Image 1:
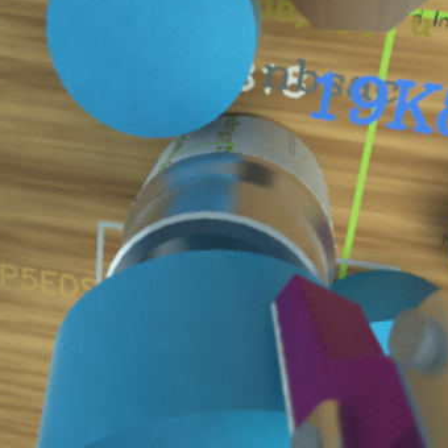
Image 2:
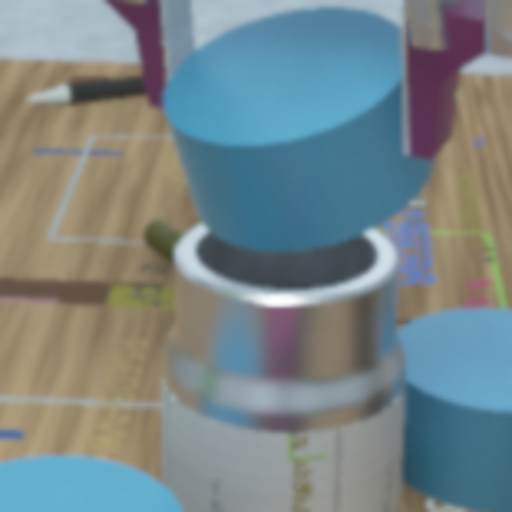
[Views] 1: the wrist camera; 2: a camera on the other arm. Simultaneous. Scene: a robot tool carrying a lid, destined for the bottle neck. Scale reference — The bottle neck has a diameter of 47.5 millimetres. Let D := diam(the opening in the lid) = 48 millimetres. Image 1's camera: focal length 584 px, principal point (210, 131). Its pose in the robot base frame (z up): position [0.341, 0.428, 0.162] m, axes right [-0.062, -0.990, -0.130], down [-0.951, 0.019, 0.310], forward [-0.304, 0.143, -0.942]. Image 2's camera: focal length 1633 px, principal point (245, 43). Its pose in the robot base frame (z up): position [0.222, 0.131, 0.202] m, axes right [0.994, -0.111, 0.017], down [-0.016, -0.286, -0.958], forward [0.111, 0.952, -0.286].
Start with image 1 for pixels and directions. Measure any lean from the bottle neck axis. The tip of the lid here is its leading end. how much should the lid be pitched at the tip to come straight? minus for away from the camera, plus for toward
-13°
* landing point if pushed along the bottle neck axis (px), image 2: (311, 252)
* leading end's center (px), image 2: (313, 175)
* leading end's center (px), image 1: (204, 355)
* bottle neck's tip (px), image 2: (286, 251)
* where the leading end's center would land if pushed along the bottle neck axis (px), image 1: (216, 297)
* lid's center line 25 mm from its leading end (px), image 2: (286, 74)
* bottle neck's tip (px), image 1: (213, 319)
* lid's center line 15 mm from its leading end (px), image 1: (211, 440)
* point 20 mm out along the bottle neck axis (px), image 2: (289, 162)
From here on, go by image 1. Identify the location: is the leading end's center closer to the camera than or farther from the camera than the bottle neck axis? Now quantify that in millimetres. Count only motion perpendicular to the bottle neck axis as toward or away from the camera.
closer, 5.1 mm
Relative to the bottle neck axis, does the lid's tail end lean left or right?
right
